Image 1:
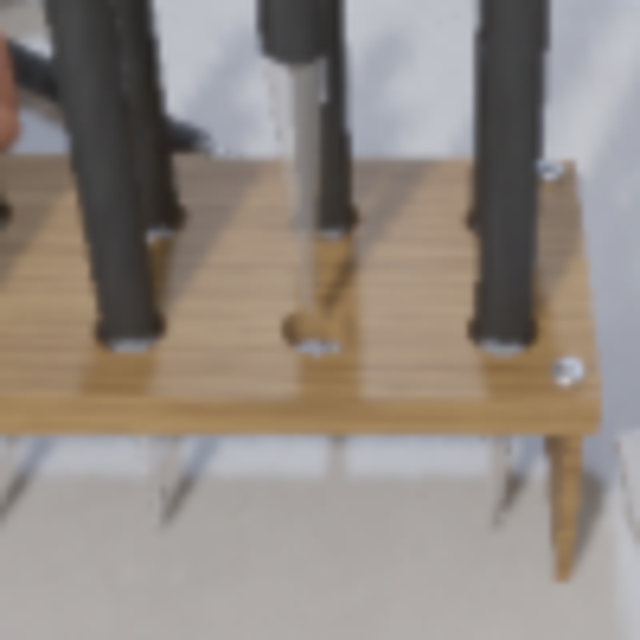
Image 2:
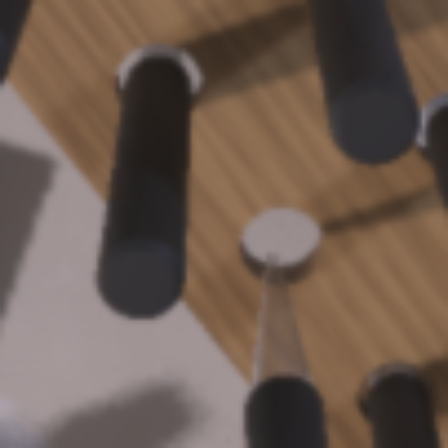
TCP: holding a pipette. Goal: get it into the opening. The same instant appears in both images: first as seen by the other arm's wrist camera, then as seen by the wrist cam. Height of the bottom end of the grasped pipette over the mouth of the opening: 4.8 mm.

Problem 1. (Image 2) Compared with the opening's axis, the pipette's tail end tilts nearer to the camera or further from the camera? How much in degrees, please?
0.0°

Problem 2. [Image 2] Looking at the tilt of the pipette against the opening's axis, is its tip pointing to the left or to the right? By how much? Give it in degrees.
0.0°

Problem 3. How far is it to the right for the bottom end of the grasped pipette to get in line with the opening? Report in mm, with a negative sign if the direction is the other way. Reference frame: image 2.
1
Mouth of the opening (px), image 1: (317, 329)
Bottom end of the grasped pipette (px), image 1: (309, 310)
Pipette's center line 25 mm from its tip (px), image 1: (301, 184)
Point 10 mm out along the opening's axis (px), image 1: (315, 281)
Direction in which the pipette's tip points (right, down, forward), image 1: [-0.04, 0.72, 0.69]
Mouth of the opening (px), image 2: (282, 247)
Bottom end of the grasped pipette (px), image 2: (272, 257)
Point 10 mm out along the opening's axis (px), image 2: (284, 273)
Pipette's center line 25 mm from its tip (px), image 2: (278, 329)
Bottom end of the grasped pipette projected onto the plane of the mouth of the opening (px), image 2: (271, 245)
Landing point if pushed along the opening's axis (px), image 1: (310, 333)

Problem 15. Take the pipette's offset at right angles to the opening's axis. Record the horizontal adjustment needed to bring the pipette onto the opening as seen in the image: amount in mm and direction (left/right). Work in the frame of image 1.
1 mm right
